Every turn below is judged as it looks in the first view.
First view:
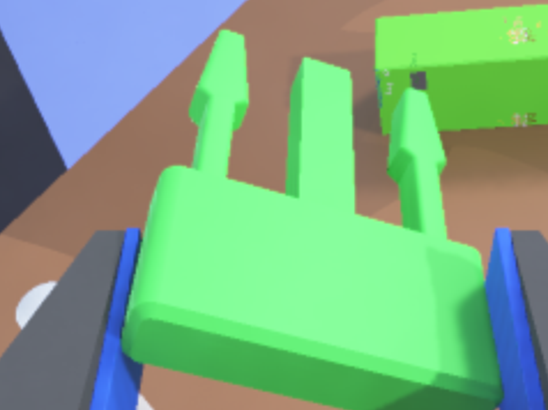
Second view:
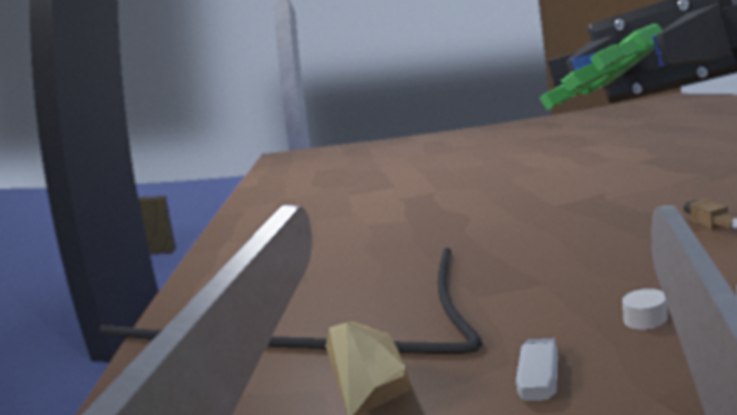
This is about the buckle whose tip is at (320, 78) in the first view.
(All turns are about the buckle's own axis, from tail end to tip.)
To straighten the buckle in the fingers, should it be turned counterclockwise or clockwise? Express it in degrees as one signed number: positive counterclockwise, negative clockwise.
20.0
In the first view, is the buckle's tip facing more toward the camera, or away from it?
Away
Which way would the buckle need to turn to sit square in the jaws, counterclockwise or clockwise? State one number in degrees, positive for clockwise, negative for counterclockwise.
-20.0
